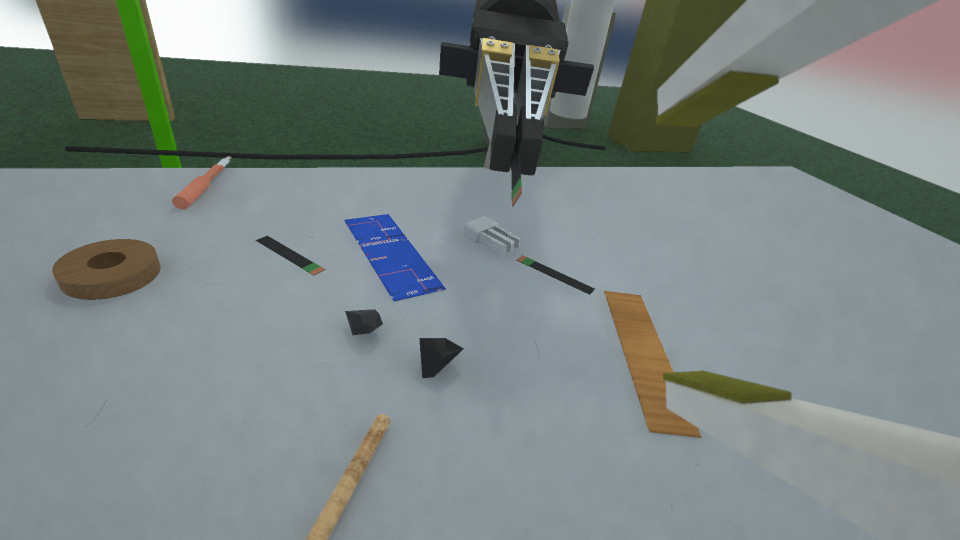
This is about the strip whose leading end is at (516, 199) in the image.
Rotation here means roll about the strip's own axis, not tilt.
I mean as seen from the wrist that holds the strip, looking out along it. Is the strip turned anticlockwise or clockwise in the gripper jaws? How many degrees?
Anticlockwise, 16°
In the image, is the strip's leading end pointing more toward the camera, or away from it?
Toward
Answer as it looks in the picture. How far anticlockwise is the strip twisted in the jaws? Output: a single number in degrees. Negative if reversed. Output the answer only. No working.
-16
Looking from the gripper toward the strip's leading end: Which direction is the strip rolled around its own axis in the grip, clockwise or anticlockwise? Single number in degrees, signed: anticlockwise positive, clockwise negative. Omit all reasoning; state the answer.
16
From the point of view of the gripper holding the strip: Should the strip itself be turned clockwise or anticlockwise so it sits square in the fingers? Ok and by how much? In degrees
Clockwise, 16°
